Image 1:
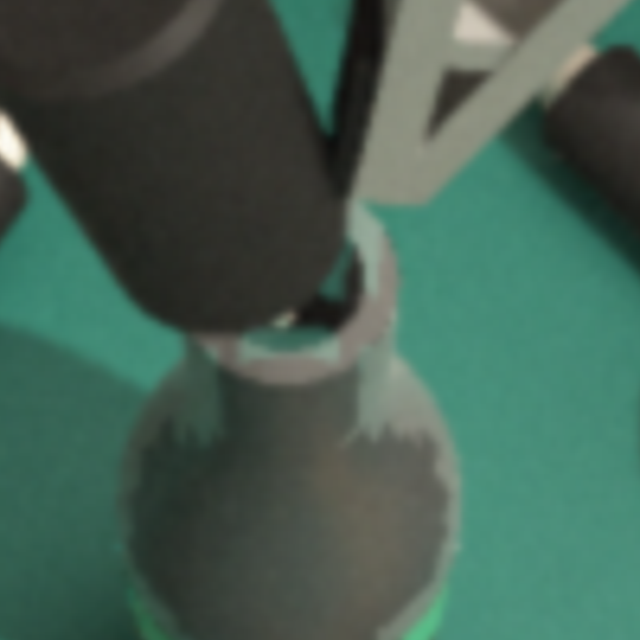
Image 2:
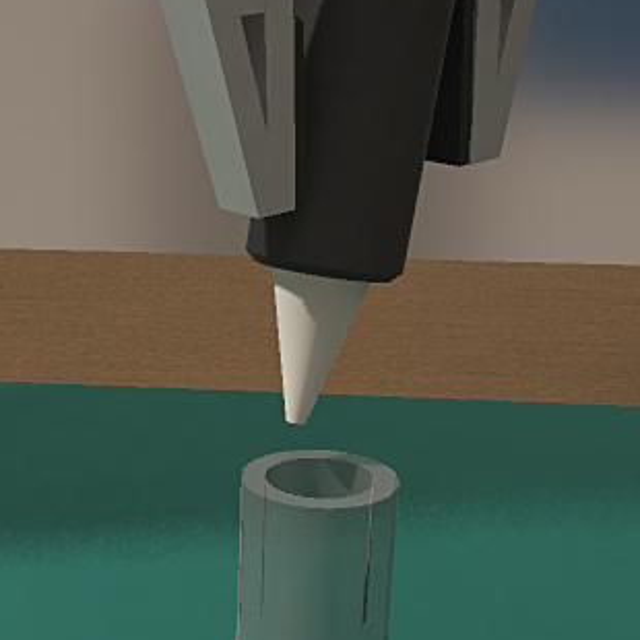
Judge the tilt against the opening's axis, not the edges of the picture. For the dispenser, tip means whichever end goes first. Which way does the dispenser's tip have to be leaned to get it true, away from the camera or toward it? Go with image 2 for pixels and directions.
Away
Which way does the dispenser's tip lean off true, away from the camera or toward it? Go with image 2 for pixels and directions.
Toward
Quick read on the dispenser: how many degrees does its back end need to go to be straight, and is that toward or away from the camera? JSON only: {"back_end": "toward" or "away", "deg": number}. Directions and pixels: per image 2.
{"back_end": "toward", "deg": 8}
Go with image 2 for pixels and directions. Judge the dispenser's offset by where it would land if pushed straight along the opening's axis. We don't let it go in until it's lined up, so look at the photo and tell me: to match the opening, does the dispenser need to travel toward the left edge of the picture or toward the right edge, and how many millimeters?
Toward the right edge, 2.7 mm
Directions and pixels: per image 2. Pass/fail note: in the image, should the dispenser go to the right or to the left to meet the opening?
To the right
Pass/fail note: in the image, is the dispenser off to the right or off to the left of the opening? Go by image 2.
Off to the left
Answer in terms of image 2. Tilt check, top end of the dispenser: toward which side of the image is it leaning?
Right
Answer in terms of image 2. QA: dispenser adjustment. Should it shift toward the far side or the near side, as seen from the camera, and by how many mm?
Near side, 3.7 mm
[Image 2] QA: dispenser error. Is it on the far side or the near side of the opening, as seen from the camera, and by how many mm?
Far side, 3.7 mm
